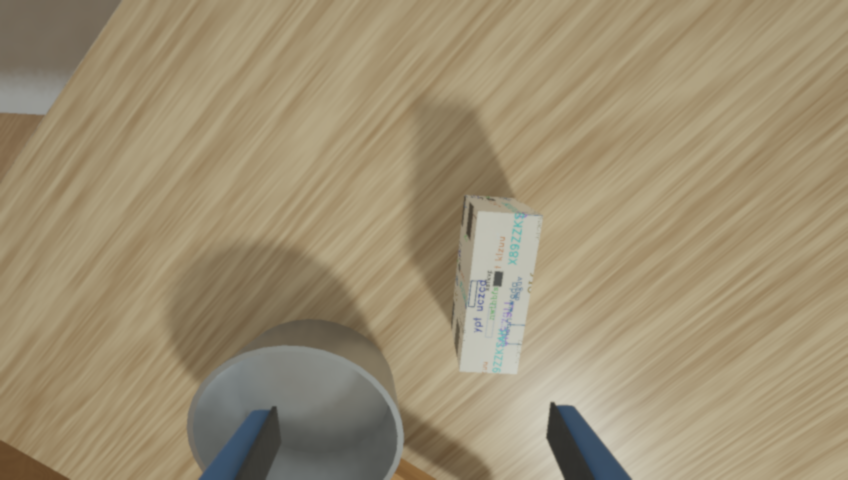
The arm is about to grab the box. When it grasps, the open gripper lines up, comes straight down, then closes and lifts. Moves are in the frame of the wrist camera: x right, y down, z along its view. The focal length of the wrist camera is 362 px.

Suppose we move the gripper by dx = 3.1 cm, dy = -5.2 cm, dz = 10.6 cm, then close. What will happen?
It's held firmly, and lifts cleanly.
